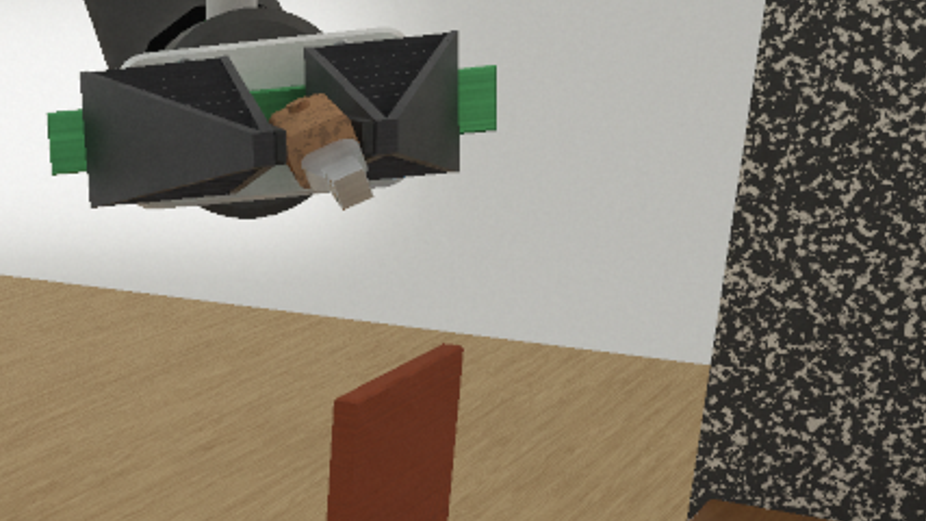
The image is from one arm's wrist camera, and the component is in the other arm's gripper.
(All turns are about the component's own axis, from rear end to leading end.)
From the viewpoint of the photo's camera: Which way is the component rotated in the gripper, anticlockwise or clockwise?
Anticlockwise
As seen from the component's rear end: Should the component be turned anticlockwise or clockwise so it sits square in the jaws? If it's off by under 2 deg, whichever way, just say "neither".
Anticlockwise
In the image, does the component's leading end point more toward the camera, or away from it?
Toward
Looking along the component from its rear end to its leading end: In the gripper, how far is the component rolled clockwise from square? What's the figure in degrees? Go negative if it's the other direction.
19
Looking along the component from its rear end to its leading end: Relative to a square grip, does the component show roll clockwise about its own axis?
Yes
